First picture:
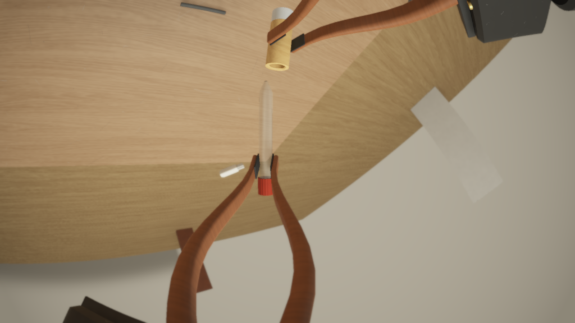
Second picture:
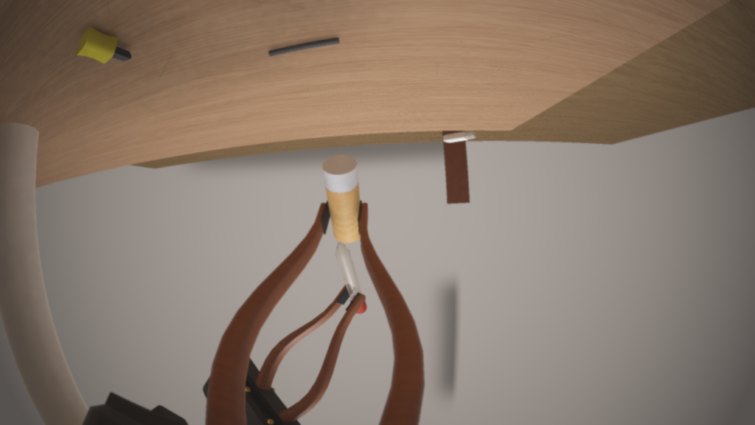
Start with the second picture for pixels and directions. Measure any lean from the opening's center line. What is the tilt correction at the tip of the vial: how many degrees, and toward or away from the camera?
2° toward the camera

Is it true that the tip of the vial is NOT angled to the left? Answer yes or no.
no

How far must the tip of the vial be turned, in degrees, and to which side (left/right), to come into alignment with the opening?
5 degrees, right

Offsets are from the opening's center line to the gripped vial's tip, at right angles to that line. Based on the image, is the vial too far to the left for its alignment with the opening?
Yes

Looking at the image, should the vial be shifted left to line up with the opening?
No

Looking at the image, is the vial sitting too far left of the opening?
Yes

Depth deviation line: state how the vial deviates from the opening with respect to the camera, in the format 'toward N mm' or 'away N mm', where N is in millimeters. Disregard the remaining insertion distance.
away 3.4 mm
